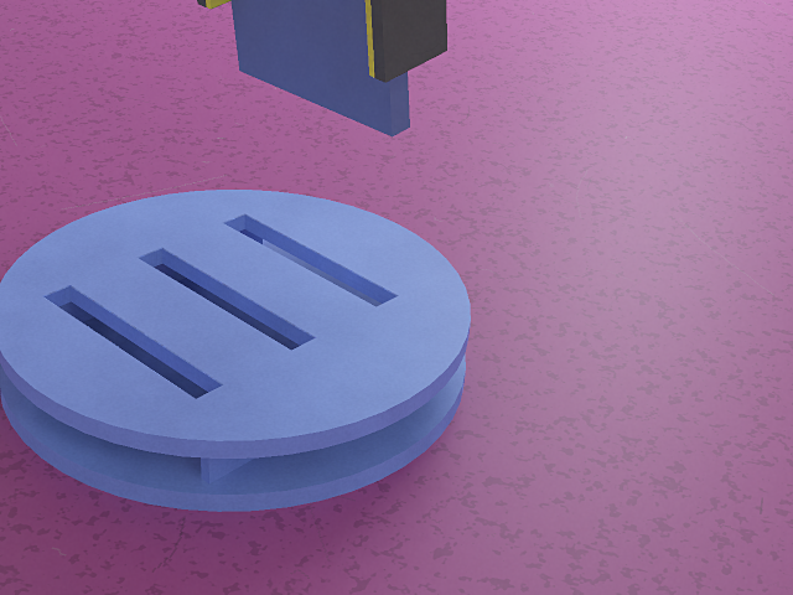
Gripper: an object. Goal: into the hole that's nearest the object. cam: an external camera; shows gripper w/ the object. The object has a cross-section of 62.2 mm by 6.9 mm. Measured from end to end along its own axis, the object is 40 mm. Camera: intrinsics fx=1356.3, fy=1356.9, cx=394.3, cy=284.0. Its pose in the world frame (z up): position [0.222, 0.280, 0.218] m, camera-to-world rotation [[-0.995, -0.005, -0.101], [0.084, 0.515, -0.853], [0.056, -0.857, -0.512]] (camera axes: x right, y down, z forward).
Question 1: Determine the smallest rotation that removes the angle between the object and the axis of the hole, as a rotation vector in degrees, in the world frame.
[4, -6, 0]

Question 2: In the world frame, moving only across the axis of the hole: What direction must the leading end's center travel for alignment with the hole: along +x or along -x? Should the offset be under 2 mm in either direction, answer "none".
+x

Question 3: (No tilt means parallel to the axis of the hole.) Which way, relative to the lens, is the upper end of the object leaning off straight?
Toward the lens

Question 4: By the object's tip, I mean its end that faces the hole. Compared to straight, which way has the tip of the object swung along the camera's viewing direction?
Away from the camera

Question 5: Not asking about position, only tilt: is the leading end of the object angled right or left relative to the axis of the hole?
right

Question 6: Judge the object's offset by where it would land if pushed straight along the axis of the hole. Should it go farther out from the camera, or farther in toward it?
Farther in toward the camera, 9.9 mm.

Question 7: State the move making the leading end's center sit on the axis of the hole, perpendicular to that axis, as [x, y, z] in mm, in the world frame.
[3.1, 9.8, 0.0]

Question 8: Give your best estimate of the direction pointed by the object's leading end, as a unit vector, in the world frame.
[-0.11, -0.06, -0.99]

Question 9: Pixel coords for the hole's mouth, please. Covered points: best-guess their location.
(307, 257)

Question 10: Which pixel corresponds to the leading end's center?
(321, 98)

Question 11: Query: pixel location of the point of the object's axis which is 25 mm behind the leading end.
(314, 15)

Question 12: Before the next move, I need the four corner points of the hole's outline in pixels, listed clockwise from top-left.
(223, 222), (244, 214), (397, 295), (376, 306)

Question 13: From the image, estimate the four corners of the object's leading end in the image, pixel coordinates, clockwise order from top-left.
(239, 71), (257, 63), (410, 127), (392, 137)

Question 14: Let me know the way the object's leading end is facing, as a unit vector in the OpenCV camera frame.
[0.05, 0.82, 0.57]

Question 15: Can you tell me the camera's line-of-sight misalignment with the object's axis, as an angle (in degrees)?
63 degrees

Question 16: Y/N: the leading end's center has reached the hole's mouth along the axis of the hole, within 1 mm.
no

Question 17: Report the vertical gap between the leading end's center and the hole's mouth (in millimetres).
45.7 mm

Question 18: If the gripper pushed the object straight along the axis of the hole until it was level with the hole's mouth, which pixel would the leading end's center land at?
(316, 241)
